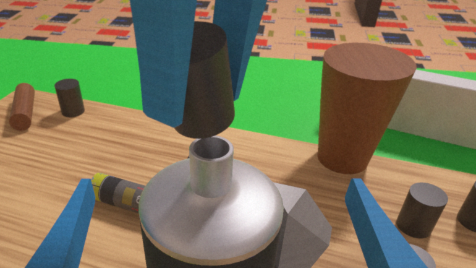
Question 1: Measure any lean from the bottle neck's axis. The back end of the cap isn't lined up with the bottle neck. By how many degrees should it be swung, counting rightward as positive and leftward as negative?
+8°
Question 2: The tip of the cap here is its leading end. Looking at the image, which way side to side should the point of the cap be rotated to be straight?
Left
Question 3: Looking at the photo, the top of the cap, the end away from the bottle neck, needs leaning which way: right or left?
right
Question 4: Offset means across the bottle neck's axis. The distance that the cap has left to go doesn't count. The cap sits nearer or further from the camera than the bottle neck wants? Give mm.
Further, 2 mm.
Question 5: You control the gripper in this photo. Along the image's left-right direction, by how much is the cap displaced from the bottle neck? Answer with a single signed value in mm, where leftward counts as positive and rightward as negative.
+3 mm
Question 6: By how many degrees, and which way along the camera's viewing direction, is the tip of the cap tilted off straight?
10° away from the camera
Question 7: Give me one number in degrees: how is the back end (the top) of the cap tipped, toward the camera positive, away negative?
+10°
